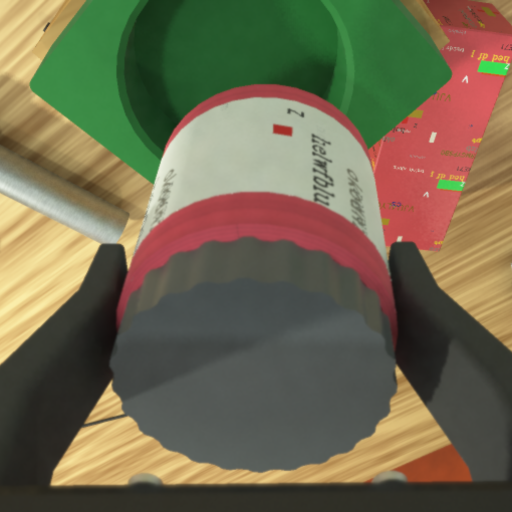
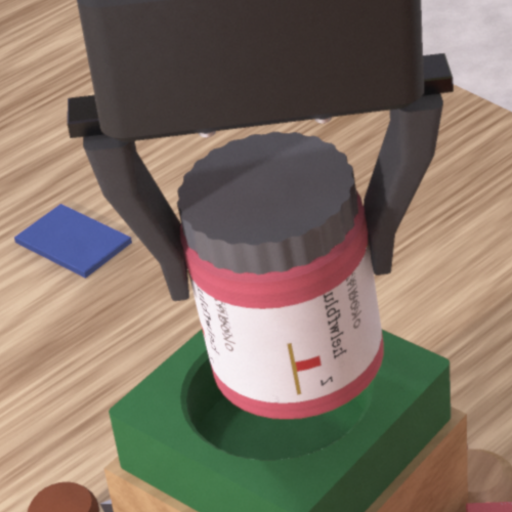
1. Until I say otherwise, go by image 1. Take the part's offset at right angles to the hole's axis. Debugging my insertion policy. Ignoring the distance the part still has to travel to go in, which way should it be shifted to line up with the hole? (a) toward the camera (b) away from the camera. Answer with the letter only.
a

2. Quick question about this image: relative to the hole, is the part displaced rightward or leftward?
It's displaced rightward.

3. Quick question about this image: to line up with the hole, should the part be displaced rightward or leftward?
It should be displaced leftward.

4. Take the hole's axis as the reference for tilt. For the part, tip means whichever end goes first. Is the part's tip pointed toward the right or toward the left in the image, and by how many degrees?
Toward the right, 4°

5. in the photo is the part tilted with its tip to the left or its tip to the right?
right

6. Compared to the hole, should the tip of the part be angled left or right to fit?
Left.
